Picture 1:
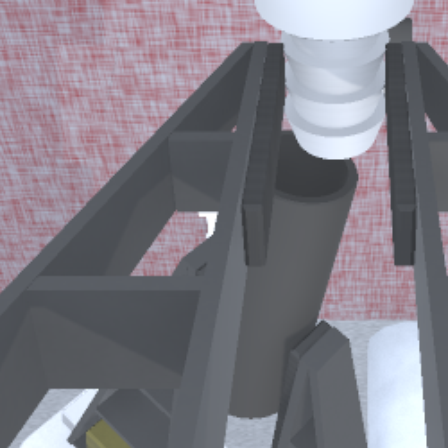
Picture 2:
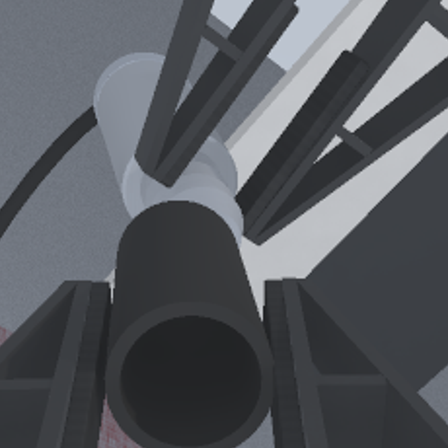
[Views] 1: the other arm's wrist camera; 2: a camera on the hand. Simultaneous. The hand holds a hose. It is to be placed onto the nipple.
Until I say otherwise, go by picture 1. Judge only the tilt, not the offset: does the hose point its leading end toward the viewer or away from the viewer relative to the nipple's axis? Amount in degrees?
Away, 3 degrees

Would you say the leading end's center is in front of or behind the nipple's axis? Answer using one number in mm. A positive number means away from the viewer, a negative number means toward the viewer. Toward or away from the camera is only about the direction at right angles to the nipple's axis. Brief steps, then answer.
Picture 1: leading end at [299, 164], nipple at [336, 133]
Picture 2: leading end at [178, 259], nipple at [205, 242]
Let g be the gap along the axis, d the offset away from picture 1's camera, and s the offset to the right in picture 1
s ≈ -5.5 mm
In picture 1 it looks 4.6 mm out along the axis: 0.78 g - 0.63 d - 0.02 s = 4.6
In picture 2 it looks -4.8 mm across the axis (right is positive): -0.88 d + 0.47 s = -4.8
Solving: g = 7.8 mm, d = 2.5 mm
So: 2.5

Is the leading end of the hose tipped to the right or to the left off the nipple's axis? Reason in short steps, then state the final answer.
Leading end at [299, 164]
30 mm back along its center line: [264, 306]
If it were straight, that would be at [305, 300]
The difference has a component of 41.3 px to the left
At about 5.96 px/mm, that's 41.3 / 5.96 = 6.9 mm
Its back end leans asin(6.9 / 30) = 13° that way, so its leading end points to the right
So: Right

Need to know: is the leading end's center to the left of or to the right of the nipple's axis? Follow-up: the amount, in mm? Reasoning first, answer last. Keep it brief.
Leading end at [299, 164], nipple at [336, 133]
Gap along the axis ≈ 7.8 mm
Pushed straight on, it lands at [298, 124]
Its miss has a component of 37.8 px to the left
Scale that way ≈ 6.86 px/mm
Offset = 37.8 / 6.86 = 5.5 mm
So: Left, 5.5 mm

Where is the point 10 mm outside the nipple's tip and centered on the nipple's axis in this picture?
[337, 185]

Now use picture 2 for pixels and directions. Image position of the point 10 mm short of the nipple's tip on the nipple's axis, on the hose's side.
[218, 272]

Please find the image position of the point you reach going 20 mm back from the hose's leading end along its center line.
[182, 301]

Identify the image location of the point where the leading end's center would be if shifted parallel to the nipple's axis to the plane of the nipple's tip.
[169, 236]
